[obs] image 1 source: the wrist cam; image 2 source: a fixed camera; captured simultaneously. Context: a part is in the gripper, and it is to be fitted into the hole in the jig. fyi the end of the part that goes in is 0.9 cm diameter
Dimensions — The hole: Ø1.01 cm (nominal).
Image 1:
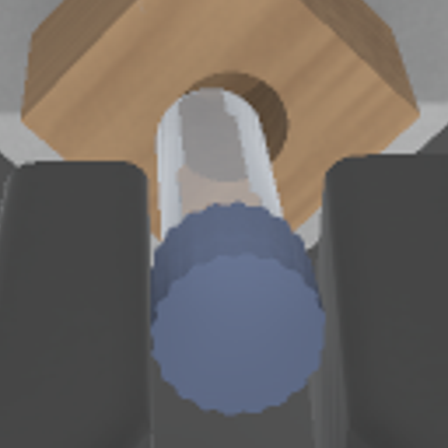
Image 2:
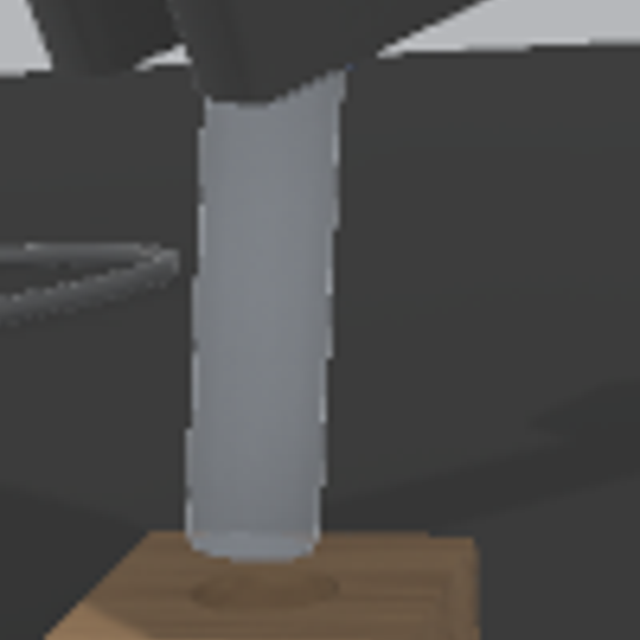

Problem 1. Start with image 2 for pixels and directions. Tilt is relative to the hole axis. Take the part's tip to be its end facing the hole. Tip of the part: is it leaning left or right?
Left.

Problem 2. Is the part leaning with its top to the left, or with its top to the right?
Top to the right

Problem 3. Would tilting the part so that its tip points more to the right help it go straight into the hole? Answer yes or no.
yes

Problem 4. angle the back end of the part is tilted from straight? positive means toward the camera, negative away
-2.6°

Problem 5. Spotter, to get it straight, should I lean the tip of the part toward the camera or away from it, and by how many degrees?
Away from the camera, 2.6°

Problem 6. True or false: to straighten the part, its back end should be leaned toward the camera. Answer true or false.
true

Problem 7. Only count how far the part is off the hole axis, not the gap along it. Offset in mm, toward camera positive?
-1.7 mm

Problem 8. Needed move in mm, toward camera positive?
1.7 mm

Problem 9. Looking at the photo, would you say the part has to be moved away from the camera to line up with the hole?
No

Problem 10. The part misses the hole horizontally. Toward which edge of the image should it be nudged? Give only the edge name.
right
